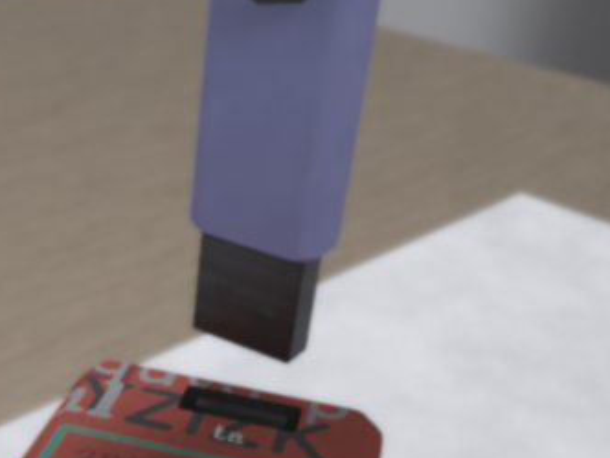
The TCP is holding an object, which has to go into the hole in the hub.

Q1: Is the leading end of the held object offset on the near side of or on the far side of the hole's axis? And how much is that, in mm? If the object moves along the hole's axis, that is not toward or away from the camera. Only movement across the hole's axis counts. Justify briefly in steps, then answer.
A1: Leading end at [248, 339], hole at [240, 408]
Gap along the axis ≈ 5.2 mm
Pushed straight in, it lands at [243, 381]
Its miss has a component of 26.5 px to the far side
Scale that way ≈ 4.8 px/mm
Offset = 26.5 / 4.8 = 5.5 mm
Final answer: far side, 5.5 mm
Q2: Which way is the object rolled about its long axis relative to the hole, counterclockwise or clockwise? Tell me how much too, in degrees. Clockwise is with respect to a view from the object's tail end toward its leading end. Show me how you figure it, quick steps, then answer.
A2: Across its leading end, its midline runs from [201, 322] to [297, 358]
Matched to the hole, that would run from [194, 329] to [303, 350]
So it's rolled about 19° clockwise
Final answer: clockwise, 19°
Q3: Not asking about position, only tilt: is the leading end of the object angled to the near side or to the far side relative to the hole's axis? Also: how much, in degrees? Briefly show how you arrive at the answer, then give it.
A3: If it were straight, the object would be seen about 62° from end-on
It's seen about 62° from end-on
Its tail end leans 62 - 62 = 0°
Final answer: 0°
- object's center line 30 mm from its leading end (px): [286, 52]
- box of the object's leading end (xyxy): [190, 315, 307, 366]
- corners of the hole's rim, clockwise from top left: [187, 384], [303, 407], [296, 433], [175, 408]
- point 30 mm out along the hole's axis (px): [277, 125]
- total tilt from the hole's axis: 0°
